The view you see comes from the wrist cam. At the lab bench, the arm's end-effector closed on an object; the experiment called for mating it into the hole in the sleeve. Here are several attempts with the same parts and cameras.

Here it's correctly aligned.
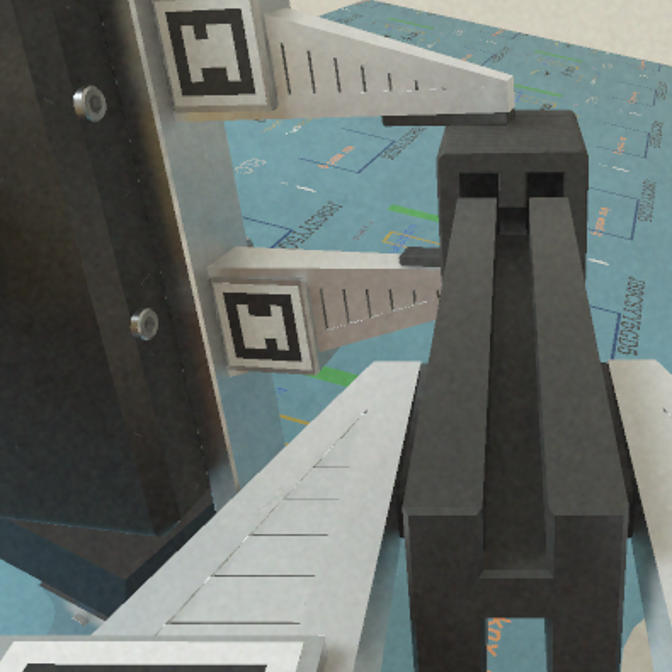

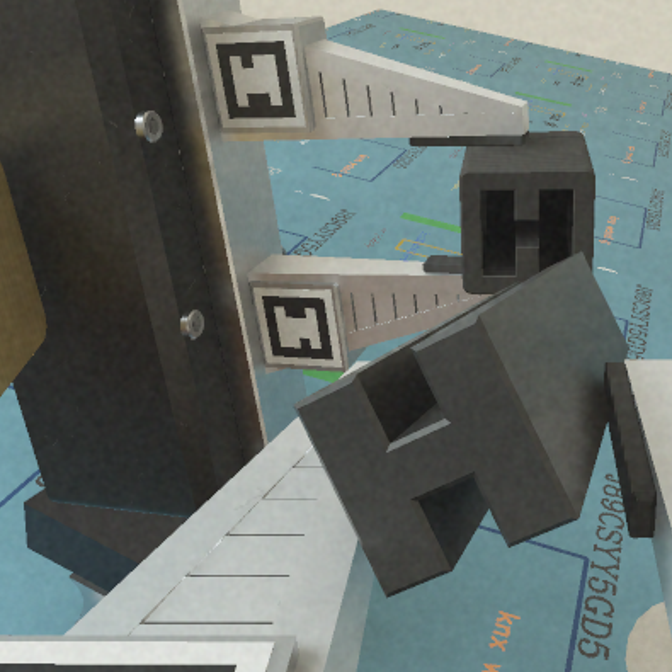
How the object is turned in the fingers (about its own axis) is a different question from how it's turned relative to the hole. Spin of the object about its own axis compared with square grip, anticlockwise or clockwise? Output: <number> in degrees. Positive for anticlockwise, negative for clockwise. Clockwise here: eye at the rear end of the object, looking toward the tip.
26
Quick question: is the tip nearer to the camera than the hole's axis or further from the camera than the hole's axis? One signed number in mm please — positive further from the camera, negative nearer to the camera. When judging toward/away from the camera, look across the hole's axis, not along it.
3.4
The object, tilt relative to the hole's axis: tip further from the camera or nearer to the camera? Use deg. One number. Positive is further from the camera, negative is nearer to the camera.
18
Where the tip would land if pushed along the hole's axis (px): (551, 254)
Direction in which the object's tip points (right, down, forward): [0.21, -0.08, 0.98]

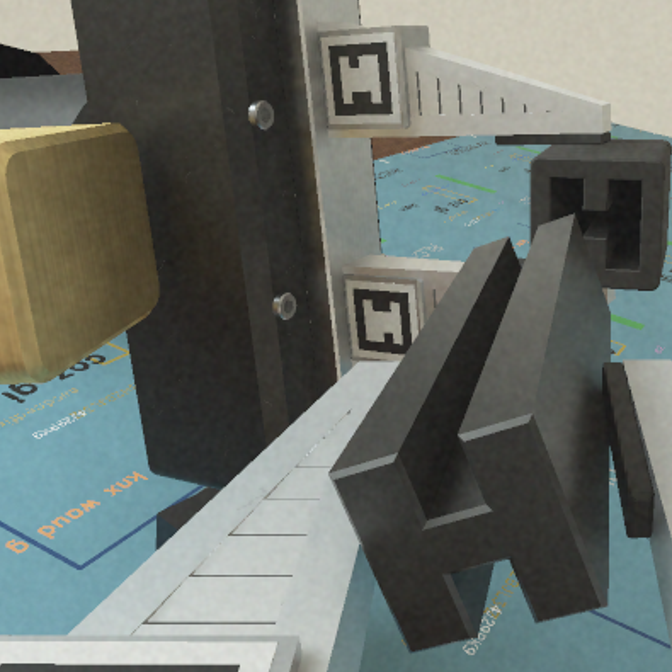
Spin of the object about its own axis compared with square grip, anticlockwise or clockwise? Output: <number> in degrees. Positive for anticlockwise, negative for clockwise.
20
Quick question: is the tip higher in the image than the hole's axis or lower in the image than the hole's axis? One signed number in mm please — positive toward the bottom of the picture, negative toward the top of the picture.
2.0
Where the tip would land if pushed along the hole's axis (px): (571, 236)
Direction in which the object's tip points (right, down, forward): [0.13, -0.26, 0.96]

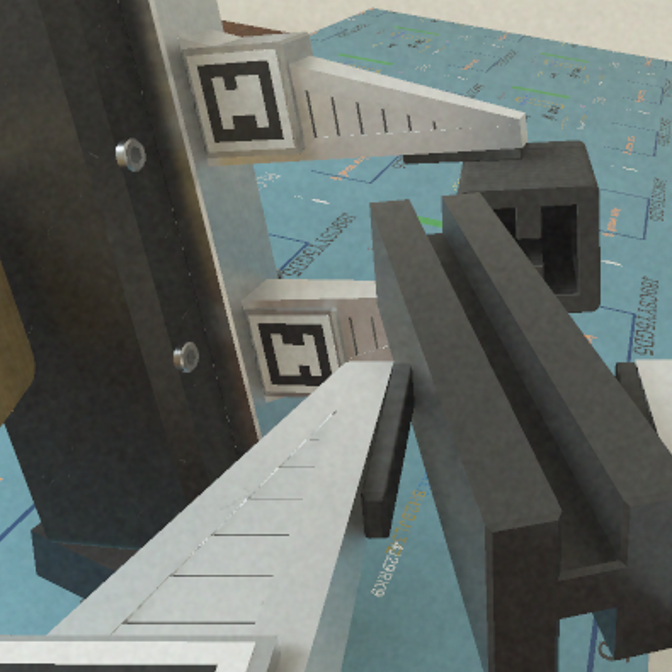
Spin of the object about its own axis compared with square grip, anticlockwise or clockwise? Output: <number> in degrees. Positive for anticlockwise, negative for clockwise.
0
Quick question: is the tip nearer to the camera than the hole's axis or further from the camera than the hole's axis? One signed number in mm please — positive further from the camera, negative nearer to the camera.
-5.9
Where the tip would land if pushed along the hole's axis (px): (437, 206)
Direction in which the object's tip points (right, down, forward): [-0.24, -0.39, 0.89]

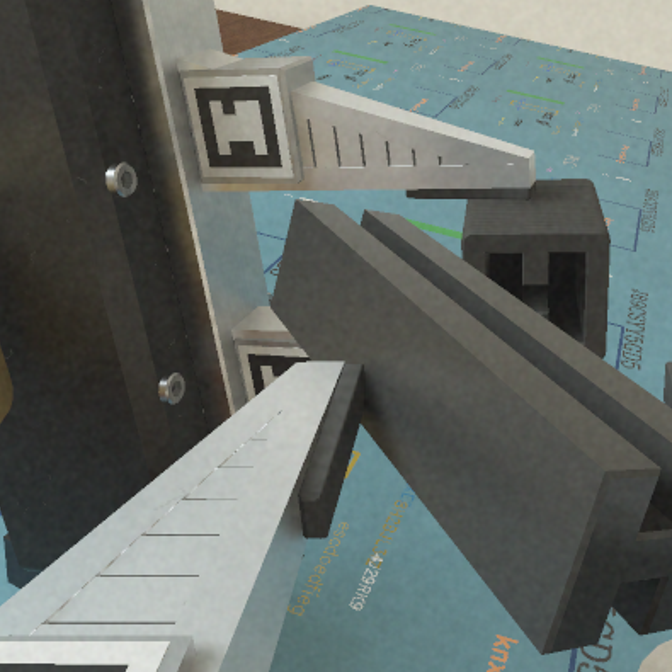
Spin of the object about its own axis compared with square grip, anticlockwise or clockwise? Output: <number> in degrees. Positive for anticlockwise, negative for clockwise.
-20
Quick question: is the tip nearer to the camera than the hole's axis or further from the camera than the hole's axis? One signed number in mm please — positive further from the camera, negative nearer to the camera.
-6.2
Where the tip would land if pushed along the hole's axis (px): (352, 223)
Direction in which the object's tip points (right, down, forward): [-0.50, -0.34, 0.79]

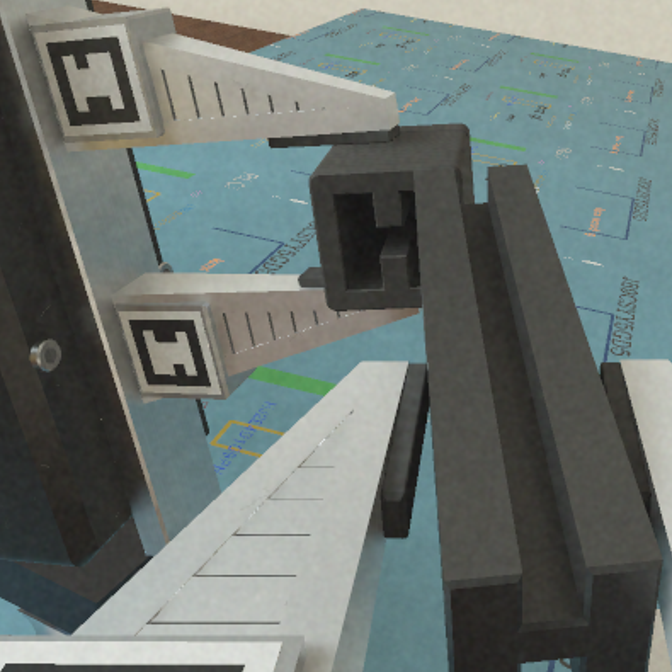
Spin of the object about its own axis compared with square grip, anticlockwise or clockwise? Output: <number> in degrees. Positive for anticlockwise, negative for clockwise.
-1
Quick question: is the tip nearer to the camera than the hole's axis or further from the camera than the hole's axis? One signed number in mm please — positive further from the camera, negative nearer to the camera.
-8.8
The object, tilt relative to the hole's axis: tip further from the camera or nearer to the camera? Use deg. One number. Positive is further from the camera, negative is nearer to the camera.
-7
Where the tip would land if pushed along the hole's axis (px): (473, 196)
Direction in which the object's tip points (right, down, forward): [-0.11, -0.52, 0.85]

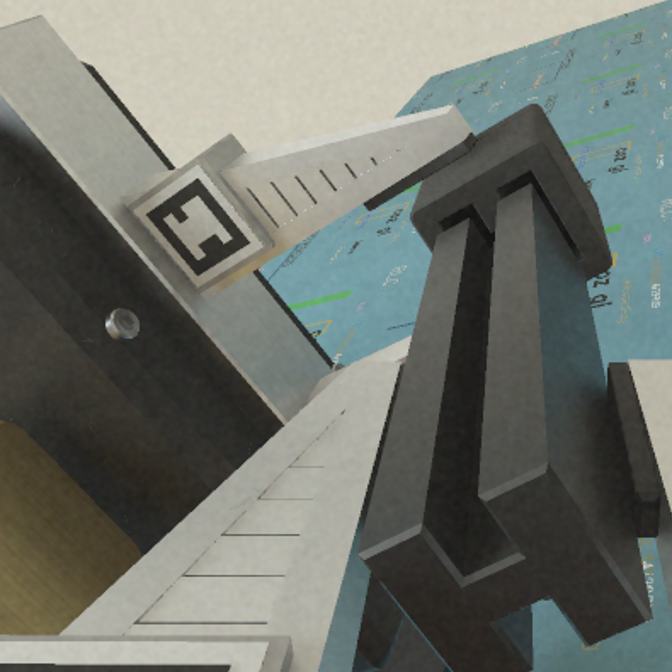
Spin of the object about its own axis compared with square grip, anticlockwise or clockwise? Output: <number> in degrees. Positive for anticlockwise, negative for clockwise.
30
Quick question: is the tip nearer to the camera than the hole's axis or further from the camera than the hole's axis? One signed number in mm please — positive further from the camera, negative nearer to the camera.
0.1
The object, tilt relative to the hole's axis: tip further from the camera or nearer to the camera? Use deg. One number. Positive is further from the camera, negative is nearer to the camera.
0
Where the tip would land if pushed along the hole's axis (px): (511, 241)
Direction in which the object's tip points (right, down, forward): [0.02, -0.37, 0.93]

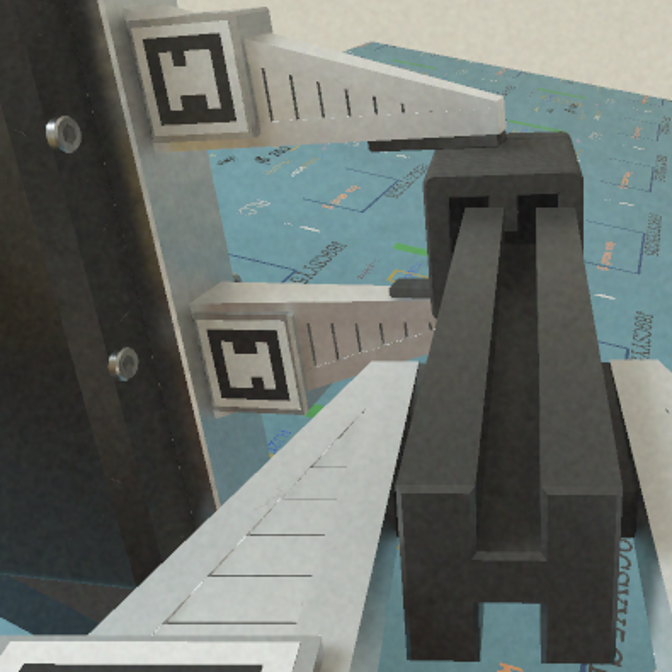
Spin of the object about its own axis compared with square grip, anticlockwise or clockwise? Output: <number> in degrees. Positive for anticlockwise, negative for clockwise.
0
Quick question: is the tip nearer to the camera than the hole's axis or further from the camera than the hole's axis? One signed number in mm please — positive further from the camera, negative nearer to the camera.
0.5
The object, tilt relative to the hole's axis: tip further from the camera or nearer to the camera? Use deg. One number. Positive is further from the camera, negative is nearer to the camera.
0
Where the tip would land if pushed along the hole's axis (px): (520, 251)
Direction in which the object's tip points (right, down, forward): [0.04, -0.35, 0.94]
